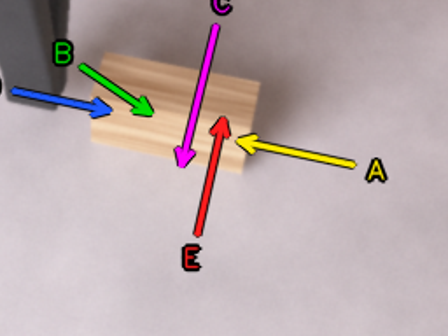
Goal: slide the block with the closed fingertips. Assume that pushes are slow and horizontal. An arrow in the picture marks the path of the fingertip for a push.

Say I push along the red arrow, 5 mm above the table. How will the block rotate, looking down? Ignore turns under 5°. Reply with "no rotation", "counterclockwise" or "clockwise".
counterclockwise
